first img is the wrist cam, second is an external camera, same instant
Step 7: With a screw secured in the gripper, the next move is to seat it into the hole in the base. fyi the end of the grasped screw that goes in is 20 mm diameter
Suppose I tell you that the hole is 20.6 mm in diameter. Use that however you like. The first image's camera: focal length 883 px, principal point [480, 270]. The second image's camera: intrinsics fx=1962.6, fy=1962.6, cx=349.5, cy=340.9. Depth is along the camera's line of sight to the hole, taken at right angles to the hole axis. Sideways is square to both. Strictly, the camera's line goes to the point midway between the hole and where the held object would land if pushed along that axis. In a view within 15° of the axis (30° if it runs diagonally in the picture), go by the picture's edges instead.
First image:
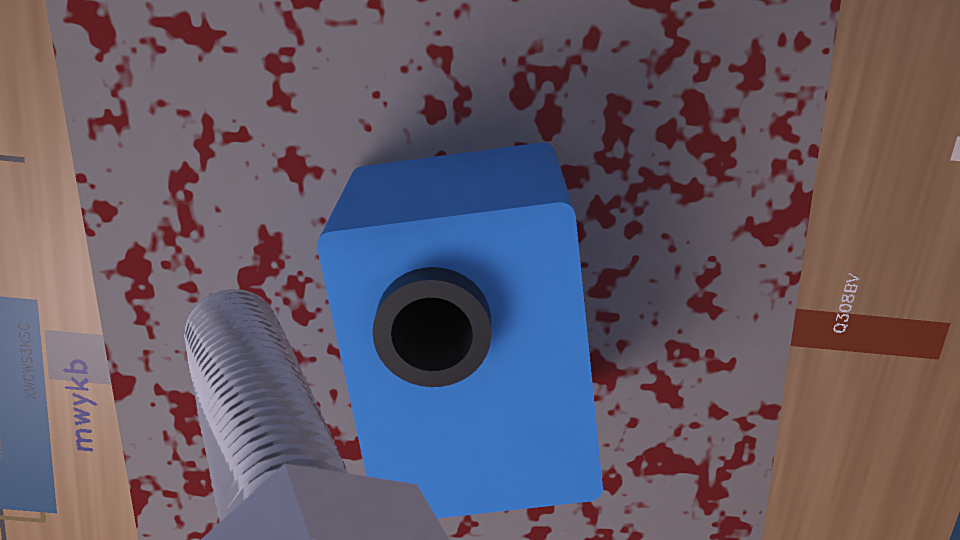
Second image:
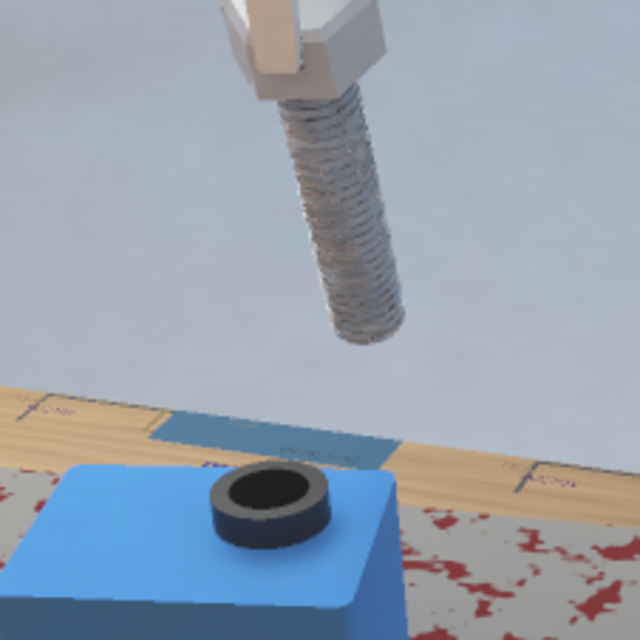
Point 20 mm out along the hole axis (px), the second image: [260, 417]
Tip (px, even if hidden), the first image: [231, 330]
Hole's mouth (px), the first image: [431, 335]
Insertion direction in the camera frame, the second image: [0.08, 0.90, 0.42]
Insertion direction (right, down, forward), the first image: [0.00, -0.37, 0.93]
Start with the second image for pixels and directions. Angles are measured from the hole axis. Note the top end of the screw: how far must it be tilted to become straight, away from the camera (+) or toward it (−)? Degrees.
21°
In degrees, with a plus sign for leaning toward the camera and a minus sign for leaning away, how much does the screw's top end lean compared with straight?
+21°
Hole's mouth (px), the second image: [268, 488]
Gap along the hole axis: 28.8 mm
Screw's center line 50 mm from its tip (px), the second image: [336, 176]
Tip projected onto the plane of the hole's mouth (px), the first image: [262, 279]
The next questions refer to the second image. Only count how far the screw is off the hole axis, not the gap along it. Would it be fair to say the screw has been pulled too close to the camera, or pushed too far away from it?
pushed
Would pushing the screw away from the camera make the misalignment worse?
Yes
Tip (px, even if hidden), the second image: [368, 319]
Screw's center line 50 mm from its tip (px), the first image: [267, 442]
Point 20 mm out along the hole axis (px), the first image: [427, 372]
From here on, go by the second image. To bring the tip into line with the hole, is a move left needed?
Yes
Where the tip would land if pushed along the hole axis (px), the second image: [376, 418]
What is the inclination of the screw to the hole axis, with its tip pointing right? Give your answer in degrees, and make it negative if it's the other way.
6
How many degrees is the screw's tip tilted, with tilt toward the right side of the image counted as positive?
6°
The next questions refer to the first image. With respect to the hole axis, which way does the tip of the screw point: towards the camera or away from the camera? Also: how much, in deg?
Away, 10°
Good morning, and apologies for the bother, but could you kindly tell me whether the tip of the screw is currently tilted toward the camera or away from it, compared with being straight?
Away
